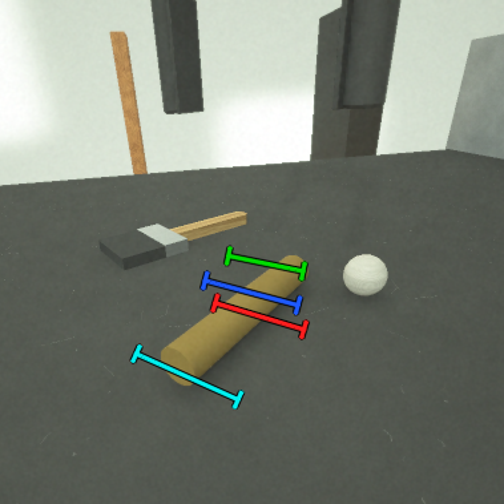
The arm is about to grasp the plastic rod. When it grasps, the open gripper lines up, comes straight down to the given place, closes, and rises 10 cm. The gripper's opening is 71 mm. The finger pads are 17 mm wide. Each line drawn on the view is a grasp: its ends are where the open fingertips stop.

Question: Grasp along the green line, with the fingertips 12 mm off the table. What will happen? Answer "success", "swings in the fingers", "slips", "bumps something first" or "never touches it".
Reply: bumps something first
